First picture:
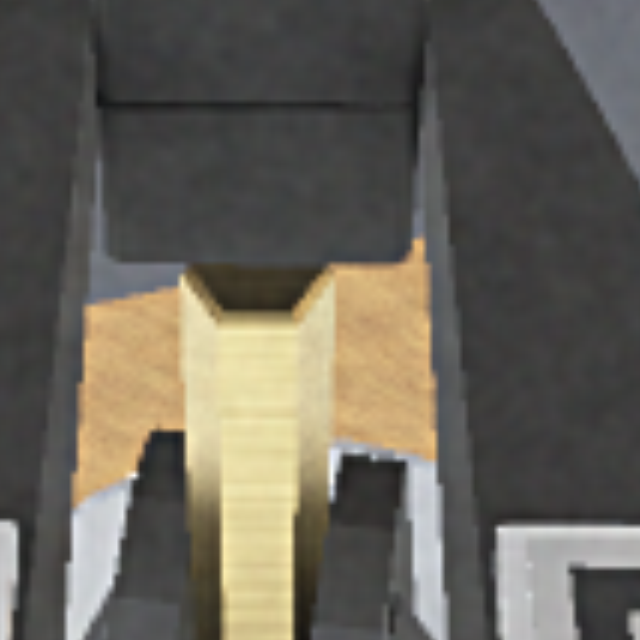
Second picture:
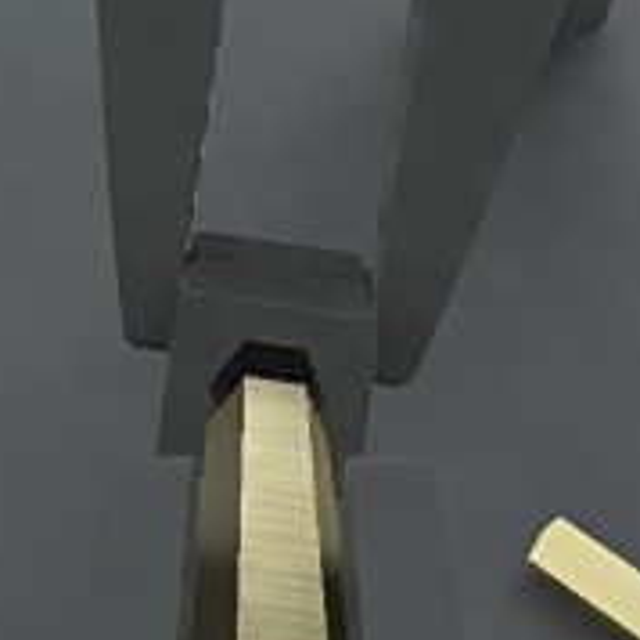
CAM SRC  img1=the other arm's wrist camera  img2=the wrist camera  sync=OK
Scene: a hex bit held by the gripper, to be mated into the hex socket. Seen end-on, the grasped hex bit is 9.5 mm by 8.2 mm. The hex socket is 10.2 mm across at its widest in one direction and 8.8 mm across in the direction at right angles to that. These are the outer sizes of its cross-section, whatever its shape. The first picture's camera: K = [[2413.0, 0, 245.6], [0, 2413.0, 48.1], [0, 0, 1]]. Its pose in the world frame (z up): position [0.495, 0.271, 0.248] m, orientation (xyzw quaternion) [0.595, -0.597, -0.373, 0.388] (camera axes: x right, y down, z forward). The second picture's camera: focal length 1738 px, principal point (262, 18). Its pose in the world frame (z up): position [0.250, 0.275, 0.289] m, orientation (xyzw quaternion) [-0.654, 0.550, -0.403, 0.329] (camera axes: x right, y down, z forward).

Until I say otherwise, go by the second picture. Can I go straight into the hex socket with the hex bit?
Yes. It's lined up and straight, so guide it straight in.
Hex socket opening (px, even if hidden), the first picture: (258, 168)
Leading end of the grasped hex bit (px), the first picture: (258, 269)
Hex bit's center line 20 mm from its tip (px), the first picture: (258, 472)
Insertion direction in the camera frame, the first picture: [0.00, -0.73, -0.68]
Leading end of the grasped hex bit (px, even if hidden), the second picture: (267, 429)
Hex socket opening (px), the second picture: (267, 395)
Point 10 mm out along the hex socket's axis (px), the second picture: (267, 435)
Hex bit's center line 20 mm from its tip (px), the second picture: (268, 527)
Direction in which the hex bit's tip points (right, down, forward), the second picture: [0.00, -0.09, 1.00]
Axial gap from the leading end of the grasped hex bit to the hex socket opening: 9 mm
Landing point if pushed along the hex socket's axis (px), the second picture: (267, 395)
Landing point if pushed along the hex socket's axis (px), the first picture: (258, 168)
